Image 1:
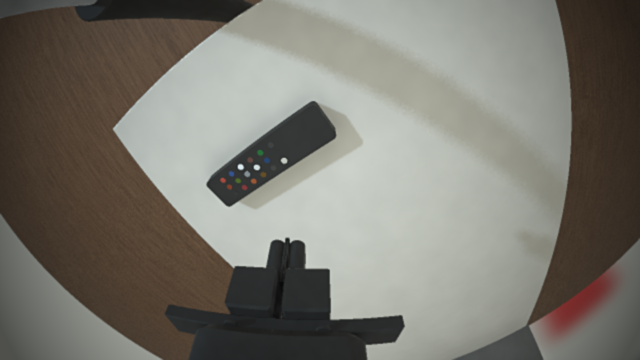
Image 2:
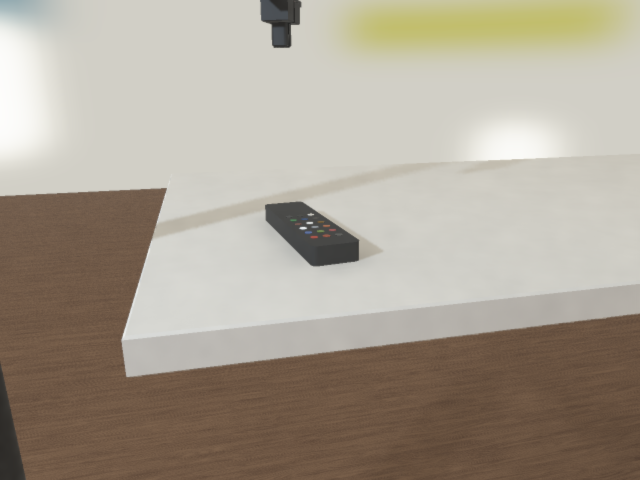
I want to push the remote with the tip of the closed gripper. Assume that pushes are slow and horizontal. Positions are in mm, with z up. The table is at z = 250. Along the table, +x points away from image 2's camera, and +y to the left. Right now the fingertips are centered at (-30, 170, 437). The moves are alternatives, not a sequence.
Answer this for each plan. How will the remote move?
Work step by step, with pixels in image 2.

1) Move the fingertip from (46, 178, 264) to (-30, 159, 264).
Center of mass: (306, 228)
Path: (283, 197) to (295, 211)
Looking along the push, its line passes 1 mm left of the center of mass.
That leaves almost no lever to turn it.
Answer: It slides along with almost no turn.

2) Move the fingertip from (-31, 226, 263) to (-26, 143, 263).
Center of mass: (306, 228)
Path: (236, 212) to (310, 211)
Looking along the push, its line passes 60 mm left of the center of mass.
Pushing on the left turns it clockwise.
Answer: It slides, and turns clockwise by about 30° (seen from above).

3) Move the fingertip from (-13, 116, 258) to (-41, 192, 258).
Center of mass: (306, 228)
Path: (333, 212) to (266, 218)
Looking along the push, its line passes 58 mm right of the center of mass.
Pushing on the right turns it counterclockwise.
Answer: It slides, and turns counterclockwise by about 35° (seen from above).
